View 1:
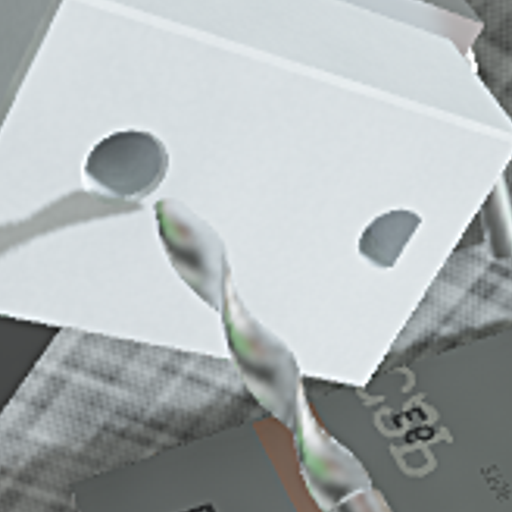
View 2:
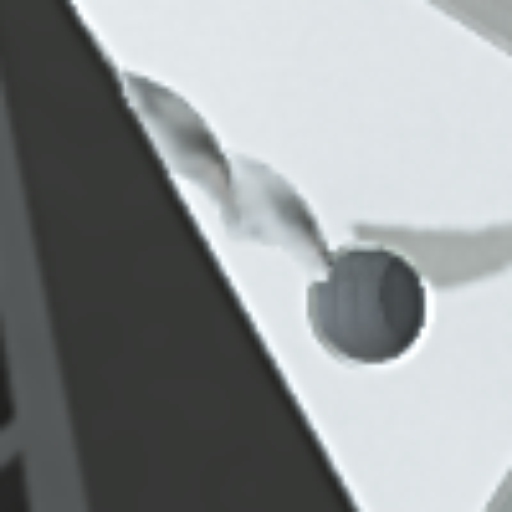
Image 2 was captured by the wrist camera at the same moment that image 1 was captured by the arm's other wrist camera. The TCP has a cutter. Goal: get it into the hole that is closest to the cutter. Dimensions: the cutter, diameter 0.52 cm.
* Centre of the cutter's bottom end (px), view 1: (170, 208)
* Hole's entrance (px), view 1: (125, 167)
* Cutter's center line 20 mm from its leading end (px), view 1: (277, 383)
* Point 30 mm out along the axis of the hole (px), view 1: (235, 382)
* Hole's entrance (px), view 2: (369, 305)
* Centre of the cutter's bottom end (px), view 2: (309, 249)
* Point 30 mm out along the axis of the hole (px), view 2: (213, 327)
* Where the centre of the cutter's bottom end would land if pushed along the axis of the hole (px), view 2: (322, 248)
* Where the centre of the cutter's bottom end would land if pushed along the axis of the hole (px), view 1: (160, 190)
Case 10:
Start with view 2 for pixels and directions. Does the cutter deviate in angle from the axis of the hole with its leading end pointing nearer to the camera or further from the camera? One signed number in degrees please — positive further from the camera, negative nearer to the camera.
-7
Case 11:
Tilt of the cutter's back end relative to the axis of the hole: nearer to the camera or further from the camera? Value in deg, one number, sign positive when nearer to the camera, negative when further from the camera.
-7
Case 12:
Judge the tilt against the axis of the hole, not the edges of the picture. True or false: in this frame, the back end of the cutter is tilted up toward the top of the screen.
True
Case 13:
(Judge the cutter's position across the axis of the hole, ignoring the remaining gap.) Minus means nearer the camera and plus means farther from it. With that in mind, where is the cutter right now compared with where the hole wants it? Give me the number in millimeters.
+2.5 mm
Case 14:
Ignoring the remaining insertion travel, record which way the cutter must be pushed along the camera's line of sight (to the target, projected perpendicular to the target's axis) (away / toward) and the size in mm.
Toward, 2.5 mm
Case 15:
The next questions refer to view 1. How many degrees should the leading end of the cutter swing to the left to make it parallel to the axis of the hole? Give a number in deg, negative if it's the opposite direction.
-3
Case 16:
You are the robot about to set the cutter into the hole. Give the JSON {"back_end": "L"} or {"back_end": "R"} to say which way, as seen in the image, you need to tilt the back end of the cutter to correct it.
{"back_end": "L"}
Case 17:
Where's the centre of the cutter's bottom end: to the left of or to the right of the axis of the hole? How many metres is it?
0.0019 m right
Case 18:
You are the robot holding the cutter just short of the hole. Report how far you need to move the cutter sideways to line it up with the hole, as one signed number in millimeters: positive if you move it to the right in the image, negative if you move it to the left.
-1.9 mm
